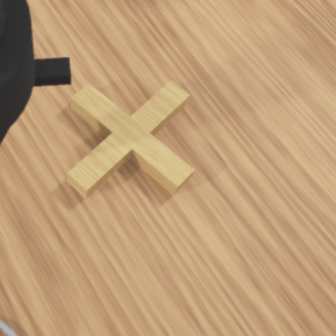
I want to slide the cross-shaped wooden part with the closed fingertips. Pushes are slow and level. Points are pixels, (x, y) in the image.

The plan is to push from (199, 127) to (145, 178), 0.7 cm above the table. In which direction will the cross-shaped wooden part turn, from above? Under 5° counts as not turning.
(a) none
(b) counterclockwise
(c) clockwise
c
